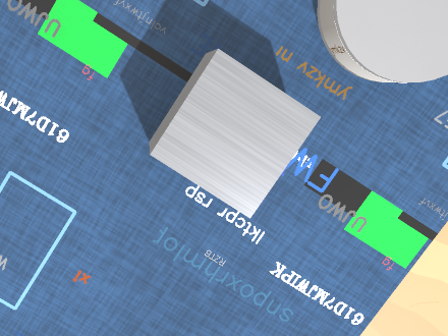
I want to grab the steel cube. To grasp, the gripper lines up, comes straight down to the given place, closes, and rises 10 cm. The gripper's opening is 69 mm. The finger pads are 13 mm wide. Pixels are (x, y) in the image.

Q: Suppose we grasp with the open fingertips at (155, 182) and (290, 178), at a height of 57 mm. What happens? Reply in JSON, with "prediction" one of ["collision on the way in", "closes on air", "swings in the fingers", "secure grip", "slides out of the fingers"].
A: {"prediction": "slides out of the fingers"}
